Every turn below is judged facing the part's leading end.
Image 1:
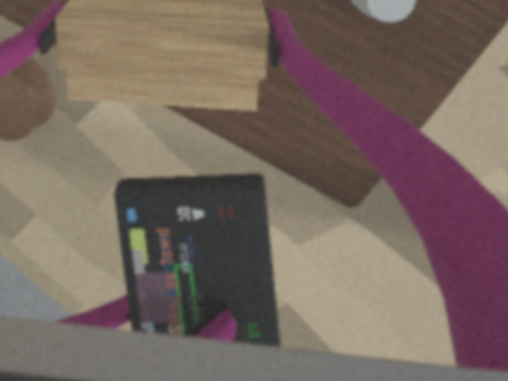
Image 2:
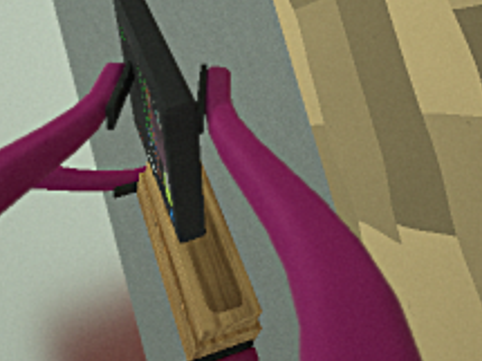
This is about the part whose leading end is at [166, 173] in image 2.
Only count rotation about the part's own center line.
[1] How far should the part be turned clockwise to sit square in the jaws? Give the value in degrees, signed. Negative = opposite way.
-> -24
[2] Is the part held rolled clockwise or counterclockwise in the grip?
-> clockwise
